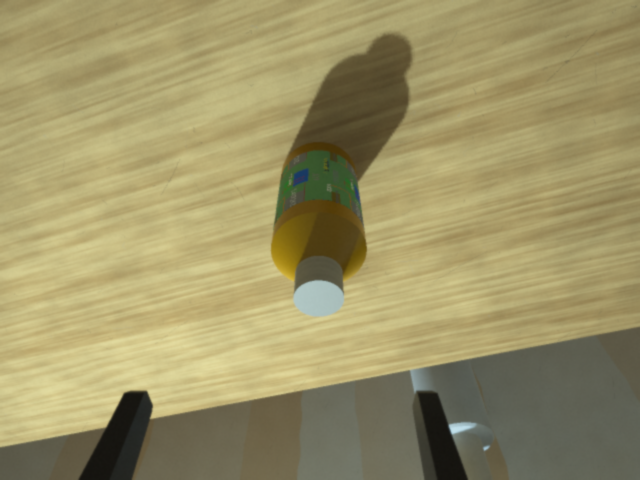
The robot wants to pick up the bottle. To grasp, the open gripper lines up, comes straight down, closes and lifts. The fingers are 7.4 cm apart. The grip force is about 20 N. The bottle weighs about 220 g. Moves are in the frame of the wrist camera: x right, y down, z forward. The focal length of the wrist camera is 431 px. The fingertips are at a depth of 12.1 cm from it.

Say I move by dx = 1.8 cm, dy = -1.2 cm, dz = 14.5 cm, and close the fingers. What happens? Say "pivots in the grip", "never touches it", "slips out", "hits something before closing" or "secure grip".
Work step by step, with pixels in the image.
Open fingertips: (271, 292) and (392, 293)
Their height above the table: 11.5 cm
Way in: clear.
The fingers overlap it by 2.3 cm from their tips.
They meet a corner or a slope.
That's too steep for friction to hold.
Answer: slips out
